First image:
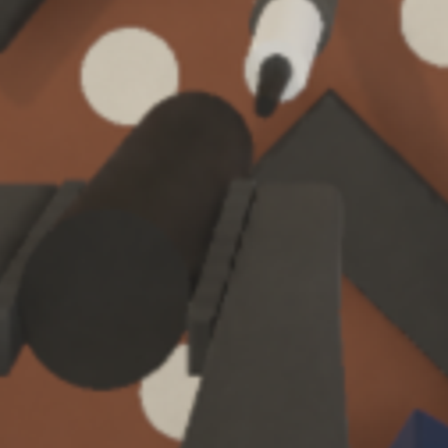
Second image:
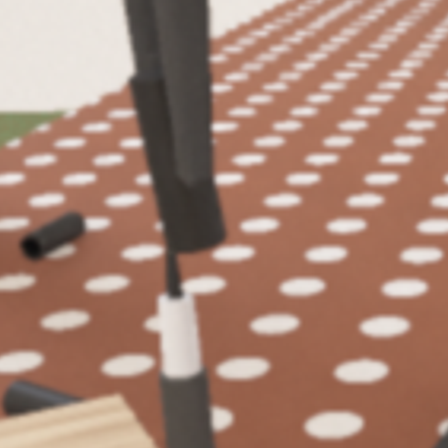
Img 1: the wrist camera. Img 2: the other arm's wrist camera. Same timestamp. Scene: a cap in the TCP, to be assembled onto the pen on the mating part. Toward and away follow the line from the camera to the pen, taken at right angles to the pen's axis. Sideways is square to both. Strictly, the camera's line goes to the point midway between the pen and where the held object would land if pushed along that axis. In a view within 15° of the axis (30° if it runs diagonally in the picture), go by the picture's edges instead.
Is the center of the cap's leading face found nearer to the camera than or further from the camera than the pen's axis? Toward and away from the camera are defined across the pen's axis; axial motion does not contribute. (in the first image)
Further
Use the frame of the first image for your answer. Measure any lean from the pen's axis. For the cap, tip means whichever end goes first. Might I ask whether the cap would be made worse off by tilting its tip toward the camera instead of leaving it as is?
No
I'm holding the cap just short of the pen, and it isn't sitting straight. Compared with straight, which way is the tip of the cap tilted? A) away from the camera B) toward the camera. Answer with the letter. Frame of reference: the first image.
A
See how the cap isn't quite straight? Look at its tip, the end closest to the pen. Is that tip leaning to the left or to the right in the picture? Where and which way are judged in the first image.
Right
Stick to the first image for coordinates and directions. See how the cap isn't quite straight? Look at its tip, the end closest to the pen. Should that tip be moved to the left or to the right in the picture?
Left
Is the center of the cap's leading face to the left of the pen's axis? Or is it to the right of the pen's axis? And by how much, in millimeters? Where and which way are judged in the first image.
Left, 4 mm
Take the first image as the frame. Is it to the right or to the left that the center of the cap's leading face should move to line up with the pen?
Right
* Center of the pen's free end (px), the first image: [264, 107]
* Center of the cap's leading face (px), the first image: [192, 153]
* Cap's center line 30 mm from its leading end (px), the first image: [106, 296]
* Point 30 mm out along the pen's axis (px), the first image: [208, 282]
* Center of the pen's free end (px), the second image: [170, 248]
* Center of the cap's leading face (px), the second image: [197, 243]
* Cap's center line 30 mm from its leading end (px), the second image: [160, 75]
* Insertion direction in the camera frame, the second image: [0.05, 0.96, 0.29]
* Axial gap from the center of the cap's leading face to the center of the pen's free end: 2 mm
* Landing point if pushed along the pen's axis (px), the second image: [198, 254]
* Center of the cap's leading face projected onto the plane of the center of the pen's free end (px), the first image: [196, 144]
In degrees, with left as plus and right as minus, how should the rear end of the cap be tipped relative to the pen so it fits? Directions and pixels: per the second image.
-6°
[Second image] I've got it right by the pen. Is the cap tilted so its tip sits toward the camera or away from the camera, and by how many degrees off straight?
Tip away from the camera, 2°
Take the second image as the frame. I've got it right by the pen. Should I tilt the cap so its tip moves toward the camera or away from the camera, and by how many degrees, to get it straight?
Tip toward the camera, 2°
